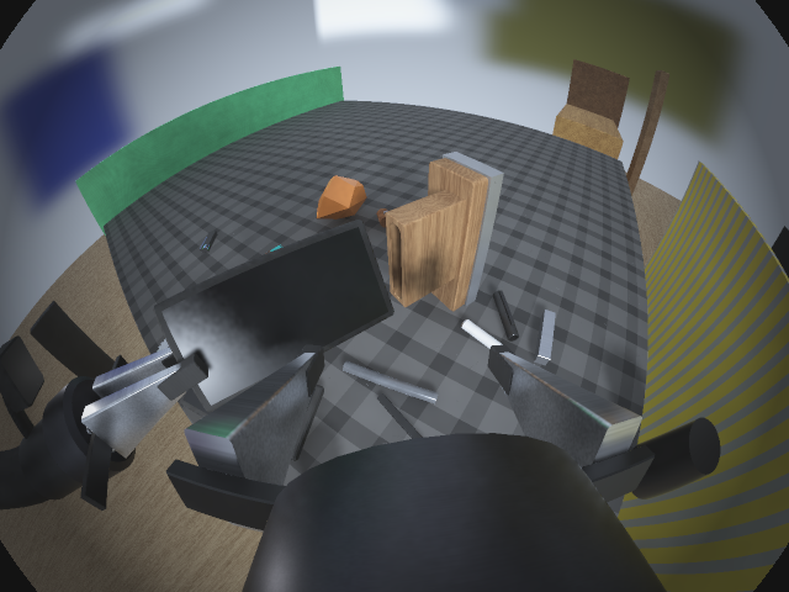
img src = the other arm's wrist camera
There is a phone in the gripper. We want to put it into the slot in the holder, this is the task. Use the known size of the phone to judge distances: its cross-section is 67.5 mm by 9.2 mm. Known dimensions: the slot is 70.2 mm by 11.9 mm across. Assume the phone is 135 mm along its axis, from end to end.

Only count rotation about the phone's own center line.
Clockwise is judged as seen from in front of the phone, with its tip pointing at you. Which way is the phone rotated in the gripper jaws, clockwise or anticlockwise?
Clockwise
